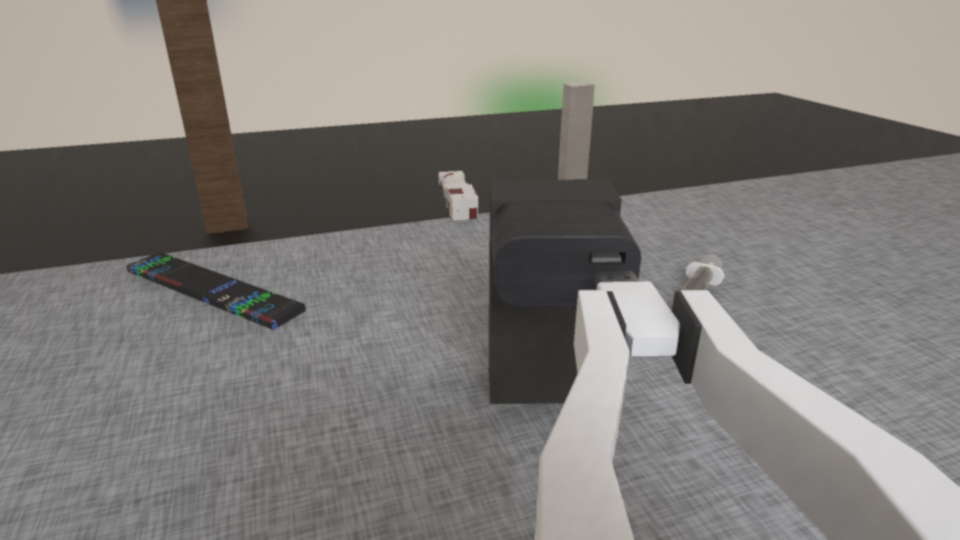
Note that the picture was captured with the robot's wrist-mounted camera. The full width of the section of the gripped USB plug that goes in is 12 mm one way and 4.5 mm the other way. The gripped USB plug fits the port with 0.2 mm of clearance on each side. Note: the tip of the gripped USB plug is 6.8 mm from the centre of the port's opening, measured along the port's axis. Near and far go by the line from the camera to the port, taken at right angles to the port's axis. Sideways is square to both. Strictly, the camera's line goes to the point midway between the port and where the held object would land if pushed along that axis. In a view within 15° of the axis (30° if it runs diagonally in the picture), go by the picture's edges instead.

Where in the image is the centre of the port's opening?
(607, 258)

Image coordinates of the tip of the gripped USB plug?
(613, 277)

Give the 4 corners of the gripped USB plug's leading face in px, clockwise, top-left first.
(596, 271), (632, 270), (631, 282), (595, 283)

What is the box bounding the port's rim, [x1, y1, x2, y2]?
[588, 251, 626, 265]

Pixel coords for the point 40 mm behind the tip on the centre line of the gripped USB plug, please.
(649, 338)

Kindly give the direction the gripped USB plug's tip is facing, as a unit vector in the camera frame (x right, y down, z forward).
[-0.04, -0.40, 0.92]

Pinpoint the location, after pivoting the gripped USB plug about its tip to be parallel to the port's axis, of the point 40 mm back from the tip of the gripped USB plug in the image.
(645, 345)

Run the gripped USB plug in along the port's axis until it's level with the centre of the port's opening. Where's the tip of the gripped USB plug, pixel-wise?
(609, 267)

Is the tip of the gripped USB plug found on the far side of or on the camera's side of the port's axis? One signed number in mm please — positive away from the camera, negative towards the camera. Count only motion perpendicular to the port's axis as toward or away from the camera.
3.6

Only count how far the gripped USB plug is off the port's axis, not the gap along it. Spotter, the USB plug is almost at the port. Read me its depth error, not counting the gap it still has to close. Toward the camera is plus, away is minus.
-3.6 mm

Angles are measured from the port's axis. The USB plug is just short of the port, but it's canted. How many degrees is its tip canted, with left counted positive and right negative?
+3°

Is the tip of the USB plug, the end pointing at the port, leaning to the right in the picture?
No

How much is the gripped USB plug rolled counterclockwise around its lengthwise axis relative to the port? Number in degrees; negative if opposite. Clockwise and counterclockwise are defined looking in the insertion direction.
0

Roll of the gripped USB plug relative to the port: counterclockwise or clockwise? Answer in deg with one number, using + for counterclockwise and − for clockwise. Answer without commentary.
0

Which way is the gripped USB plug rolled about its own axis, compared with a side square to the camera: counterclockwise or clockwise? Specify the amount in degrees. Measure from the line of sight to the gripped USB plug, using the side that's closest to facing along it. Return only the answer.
clockwise, 32°

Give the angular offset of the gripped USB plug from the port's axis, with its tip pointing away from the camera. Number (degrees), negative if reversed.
2

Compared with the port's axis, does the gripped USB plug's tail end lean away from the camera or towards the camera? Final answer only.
towards
